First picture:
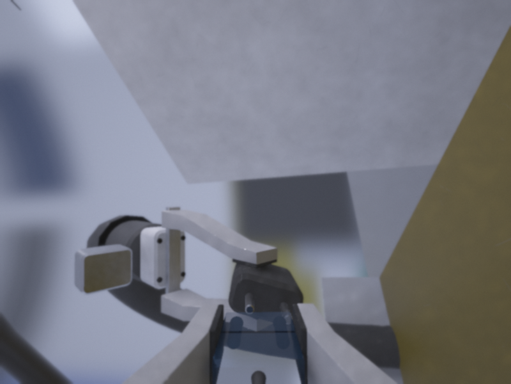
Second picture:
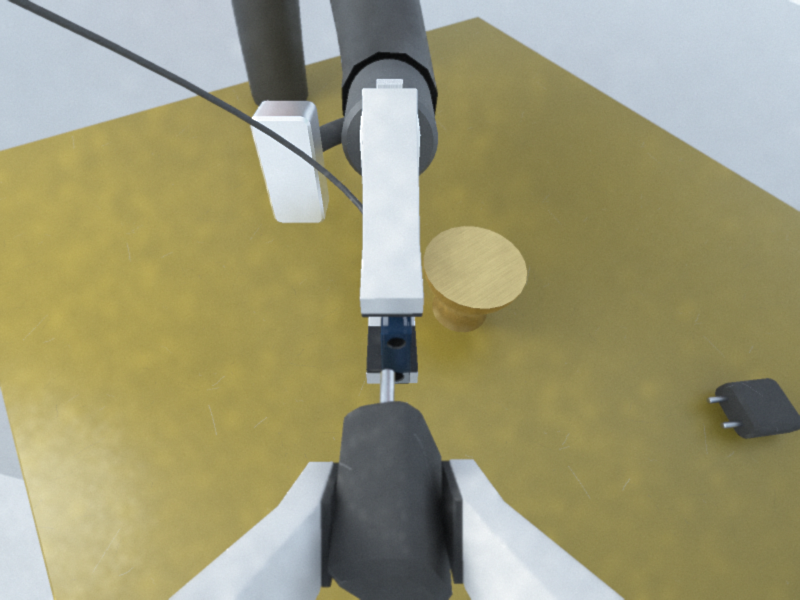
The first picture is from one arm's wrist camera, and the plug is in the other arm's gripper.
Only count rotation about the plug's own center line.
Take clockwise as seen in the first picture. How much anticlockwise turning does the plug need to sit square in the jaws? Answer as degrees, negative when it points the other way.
+16
